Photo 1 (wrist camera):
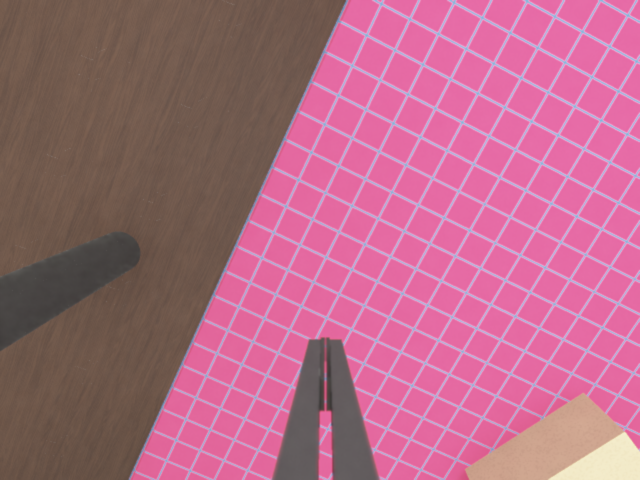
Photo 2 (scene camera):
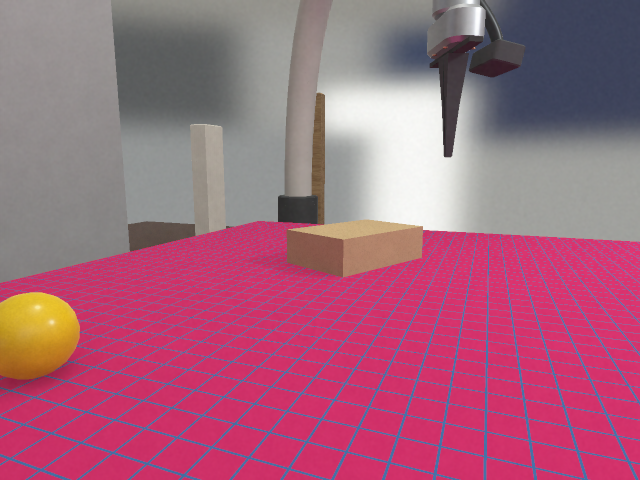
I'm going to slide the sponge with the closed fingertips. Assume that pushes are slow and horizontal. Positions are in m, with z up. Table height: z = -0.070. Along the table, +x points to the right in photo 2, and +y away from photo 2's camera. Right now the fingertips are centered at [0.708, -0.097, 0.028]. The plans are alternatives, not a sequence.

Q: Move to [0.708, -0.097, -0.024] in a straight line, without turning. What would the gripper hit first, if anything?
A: Nothing

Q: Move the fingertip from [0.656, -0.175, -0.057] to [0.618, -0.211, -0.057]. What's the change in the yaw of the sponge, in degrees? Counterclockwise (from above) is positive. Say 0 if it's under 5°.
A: 0

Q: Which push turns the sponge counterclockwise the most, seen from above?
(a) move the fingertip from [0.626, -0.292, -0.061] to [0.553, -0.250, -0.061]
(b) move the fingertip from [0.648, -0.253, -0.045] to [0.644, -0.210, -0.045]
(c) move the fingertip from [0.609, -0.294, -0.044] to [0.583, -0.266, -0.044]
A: (b)

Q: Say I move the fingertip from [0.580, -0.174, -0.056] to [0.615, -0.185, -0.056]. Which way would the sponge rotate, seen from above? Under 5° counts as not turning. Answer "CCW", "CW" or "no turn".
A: CW

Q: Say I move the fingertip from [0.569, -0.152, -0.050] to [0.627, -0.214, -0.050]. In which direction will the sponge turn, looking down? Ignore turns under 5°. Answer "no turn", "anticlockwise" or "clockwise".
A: clockwise

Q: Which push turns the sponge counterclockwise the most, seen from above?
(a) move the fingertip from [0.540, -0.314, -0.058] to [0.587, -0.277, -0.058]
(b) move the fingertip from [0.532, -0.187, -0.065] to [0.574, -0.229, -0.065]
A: (a)

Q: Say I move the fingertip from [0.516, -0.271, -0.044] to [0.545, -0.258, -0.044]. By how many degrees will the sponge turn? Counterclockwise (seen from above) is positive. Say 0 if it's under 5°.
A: 0

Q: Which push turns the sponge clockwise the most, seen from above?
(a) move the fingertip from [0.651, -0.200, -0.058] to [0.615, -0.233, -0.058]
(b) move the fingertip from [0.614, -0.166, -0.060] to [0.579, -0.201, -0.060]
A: (a)

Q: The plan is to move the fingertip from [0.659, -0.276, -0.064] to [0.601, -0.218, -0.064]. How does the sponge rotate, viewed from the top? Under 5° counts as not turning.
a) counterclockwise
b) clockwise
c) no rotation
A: a

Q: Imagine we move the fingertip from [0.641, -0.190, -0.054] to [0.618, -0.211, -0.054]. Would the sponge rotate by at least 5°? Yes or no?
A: No
